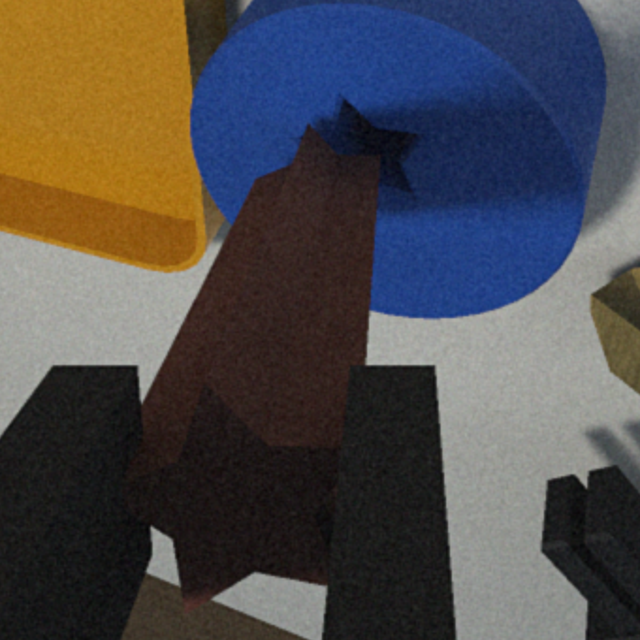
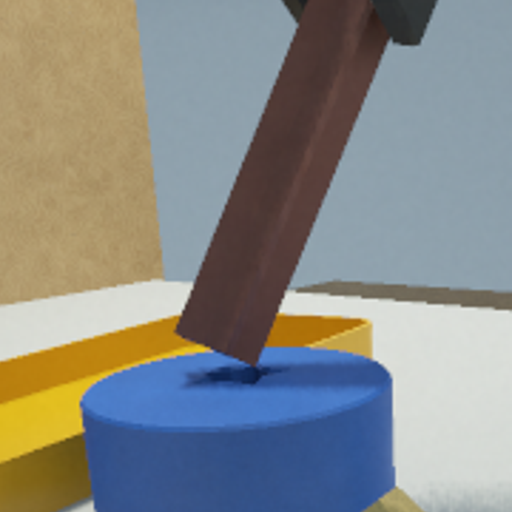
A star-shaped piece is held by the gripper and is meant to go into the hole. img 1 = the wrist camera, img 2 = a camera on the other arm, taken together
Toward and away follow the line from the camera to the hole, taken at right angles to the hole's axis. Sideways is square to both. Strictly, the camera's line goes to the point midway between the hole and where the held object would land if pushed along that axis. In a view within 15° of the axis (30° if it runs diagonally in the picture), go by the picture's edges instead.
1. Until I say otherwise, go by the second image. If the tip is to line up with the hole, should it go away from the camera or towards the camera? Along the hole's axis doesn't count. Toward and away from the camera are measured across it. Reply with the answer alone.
Towards
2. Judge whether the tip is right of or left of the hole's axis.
Left
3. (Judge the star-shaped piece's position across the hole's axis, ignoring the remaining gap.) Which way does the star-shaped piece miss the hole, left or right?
left
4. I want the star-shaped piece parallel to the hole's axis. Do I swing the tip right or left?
Right
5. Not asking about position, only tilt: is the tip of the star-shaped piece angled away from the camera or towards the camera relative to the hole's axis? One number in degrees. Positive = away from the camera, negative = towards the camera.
-13.8
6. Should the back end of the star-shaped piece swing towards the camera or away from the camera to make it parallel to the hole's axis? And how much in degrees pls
13.8° towards
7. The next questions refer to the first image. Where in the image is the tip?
(322, 186)
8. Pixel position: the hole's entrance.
(360, 155)
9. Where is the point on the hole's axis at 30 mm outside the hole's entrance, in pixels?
(312, 259)
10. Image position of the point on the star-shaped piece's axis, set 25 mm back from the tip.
(311, 226)
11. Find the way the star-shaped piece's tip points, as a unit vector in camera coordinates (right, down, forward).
[0.00, -0.28, 0.96]
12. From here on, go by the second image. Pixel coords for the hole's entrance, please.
(238, 373)
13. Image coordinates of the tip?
(211, 349)
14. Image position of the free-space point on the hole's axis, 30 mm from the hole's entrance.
(229, 266)
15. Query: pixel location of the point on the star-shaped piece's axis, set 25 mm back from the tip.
(245, 266)
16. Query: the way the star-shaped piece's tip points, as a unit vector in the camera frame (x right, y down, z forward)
[-0.38, 0.93, 0.03]
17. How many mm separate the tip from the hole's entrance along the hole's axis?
7.4 mm
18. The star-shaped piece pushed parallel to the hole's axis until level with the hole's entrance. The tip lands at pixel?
(214, 374)
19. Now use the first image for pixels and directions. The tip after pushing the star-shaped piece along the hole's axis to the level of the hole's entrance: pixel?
(333, 163)
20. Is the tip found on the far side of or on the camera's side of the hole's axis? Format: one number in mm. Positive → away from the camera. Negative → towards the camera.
+5.4
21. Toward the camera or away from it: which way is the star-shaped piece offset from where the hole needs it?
Away
